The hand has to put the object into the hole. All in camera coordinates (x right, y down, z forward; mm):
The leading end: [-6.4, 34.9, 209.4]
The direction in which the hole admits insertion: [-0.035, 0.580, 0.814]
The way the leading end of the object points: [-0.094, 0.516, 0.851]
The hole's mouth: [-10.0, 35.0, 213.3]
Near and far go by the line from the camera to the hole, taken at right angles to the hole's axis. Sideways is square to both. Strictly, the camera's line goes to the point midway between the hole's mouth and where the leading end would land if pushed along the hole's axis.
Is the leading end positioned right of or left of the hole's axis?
Right

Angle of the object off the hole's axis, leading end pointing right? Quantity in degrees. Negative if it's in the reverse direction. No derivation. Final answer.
-3

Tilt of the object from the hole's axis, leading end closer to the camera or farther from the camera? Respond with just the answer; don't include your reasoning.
Farther

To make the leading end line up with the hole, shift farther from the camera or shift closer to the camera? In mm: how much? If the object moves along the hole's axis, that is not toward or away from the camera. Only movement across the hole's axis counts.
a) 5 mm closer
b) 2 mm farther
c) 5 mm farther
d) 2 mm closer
b
